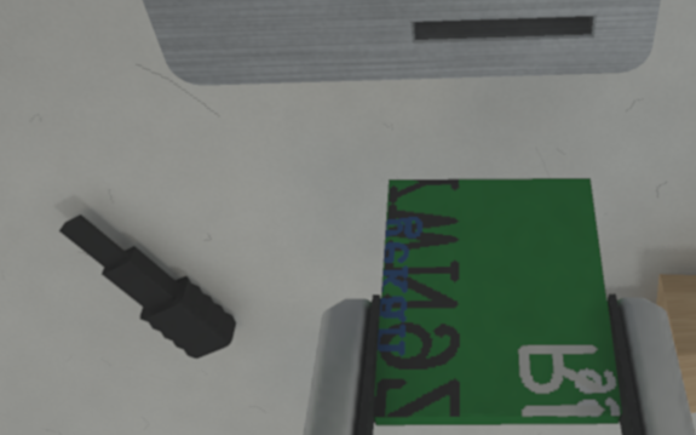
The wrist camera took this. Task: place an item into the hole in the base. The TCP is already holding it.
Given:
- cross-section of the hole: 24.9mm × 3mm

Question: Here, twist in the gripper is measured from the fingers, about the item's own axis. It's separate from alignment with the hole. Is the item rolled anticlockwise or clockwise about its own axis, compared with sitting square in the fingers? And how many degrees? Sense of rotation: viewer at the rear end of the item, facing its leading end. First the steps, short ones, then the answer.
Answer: Across its leading end, its midline runs from [389, 184] to [589, 183]
Square in the fingers, that would run from [389, 184] to [589, 183]
So it's rolled about 0°
Answer: 0°
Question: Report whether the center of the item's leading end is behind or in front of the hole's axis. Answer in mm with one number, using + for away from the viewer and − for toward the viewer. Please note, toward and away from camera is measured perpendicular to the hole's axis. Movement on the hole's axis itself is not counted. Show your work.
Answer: Leading end at [489, 183], hole at [503, 29]
Gap along the axis ≈ 28.7 mm
Pushed straight in, it lands at [484, 36]
Its miss has a component of 5.3 px away from the viewer
Scale that way ≈ 6.08 px/mm
Offset = 5.3 / 6.08 = 0.9 mm
Answer: 0.9
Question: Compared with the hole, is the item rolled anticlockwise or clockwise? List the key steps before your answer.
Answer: Across its leading end, its midline runs from [389, 184] to [589, 183]
Matched to the hole, that would run from [389, 186] to [589, 181]
So it's rolled about 2° clockwise
Answer: Clockwise
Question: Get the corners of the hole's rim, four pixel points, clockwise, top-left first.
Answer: [413, 23], [594, 17], [592, 36], [414, 41]
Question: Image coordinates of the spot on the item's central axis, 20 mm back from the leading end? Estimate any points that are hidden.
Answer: [493, 320]
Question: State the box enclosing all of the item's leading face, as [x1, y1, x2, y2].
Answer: [388, 176, 590, 190]
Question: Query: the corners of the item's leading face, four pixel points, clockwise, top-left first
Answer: [388, 178], [590, 176], [588, 189], [389, 190]
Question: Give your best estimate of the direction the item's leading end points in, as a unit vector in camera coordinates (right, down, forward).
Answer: [0.00, -0.80, 0.60]
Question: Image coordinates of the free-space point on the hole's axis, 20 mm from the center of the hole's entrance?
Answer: [508, 127]
